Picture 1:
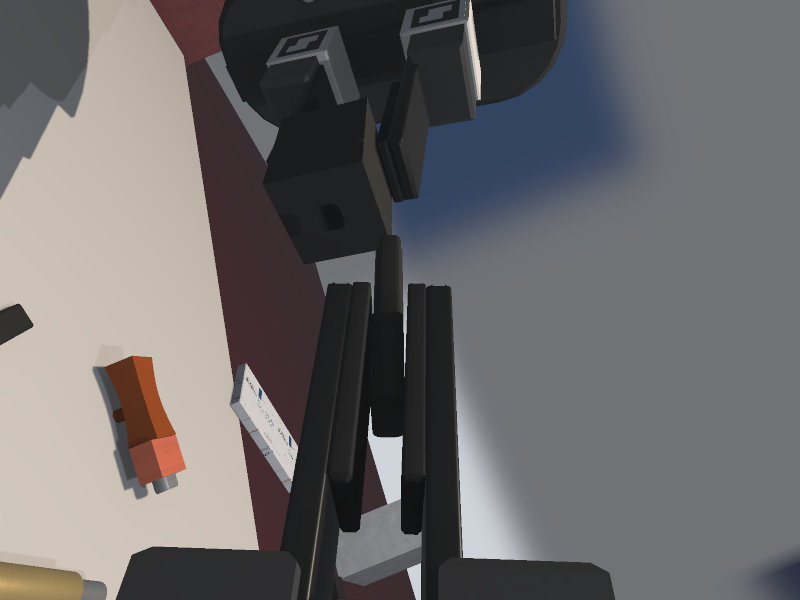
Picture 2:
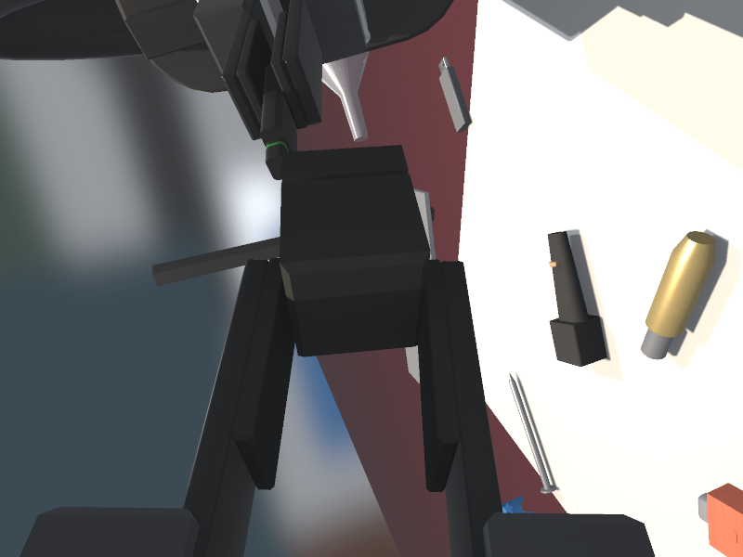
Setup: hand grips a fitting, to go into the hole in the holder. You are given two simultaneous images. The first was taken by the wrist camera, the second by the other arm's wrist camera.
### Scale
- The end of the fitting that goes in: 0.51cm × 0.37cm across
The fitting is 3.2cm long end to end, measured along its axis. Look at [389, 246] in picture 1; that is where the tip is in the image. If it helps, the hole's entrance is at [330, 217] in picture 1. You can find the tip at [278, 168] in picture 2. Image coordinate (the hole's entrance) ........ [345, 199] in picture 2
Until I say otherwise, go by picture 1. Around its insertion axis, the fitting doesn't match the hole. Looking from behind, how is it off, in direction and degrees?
Clockwise by 14°

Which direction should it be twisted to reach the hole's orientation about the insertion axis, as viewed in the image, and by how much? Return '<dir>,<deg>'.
counterclockwise,14

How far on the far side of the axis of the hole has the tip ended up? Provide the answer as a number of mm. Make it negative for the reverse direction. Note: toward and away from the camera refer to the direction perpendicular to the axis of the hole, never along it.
-3

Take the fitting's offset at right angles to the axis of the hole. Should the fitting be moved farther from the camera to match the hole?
Yes

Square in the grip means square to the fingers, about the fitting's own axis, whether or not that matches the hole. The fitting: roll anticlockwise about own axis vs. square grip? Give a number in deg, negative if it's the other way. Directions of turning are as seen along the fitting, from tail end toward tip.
0

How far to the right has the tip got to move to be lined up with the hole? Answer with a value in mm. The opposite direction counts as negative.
-10
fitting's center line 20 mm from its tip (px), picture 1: [388, 341]
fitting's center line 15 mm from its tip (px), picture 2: [280, 124]
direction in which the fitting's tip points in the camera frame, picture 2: [0.11, 0.73, -0.67]
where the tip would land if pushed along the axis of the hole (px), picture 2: [277, 206]
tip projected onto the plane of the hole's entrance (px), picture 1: [389, 207]
